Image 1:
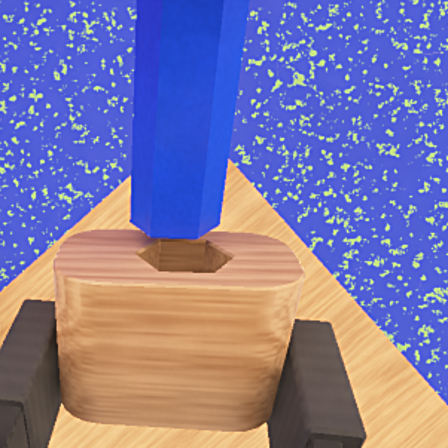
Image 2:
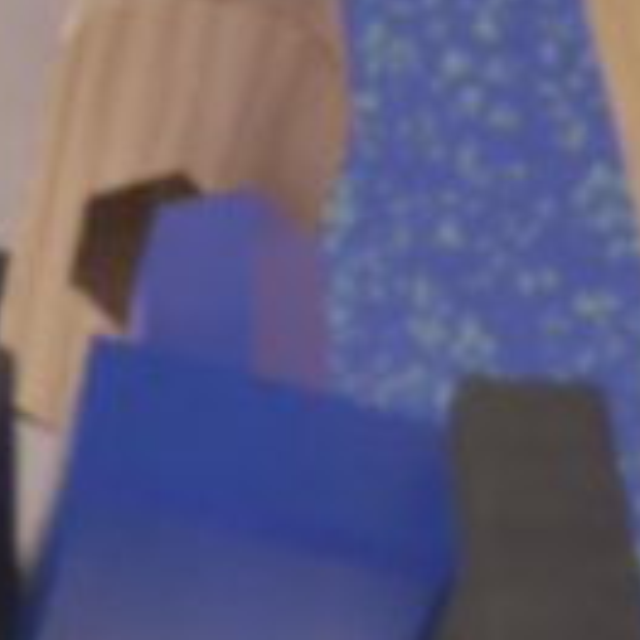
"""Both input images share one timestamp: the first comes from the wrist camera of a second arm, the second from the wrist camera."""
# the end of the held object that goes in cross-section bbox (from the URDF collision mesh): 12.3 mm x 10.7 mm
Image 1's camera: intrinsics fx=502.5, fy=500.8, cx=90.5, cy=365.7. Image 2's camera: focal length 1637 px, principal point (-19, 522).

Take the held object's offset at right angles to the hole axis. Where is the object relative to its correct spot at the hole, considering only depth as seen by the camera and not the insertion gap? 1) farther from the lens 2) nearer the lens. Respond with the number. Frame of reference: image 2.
2
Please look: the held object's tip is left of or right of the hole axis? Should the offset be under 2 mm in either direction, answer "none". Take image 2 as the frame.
right
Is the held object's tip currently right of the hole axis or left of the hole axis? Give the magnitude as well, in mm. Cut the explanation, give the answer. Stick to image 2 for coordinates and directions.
right, 4.4 mm
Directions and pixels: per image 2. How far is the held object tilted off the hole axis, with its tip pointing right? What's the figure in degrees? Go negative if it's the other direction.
0
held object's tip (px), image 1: (174, 225)
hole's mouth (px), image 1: (184, 254)
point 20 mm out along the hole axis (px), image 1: (200, 85)
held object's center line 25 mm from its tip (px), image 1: (191, 4)
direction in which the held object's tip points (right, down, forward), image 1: [0.01, 0.82, 0.57]
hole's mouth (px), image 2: (158, 259)
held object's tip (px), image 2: (224, 268)
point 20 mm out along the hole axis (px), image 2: (140, 402)
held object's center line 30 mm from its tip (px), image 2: (214, 516)
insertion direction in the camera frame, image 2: [0.14, -0.55, 0.83]
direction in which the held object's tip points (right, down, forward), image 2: [0.14, -0.55, 0.83]
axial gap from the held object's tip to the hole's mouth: 2.5 mm
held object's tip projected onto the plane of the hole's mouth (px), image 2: (225, 252)
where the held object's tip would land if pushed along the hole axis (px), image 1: (172, 242)
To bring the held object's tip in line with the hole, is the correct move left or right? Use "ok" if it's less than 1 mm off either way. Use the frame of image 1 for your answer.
right
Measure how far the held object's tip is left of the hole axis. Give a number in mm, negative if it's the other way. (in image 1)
1.8
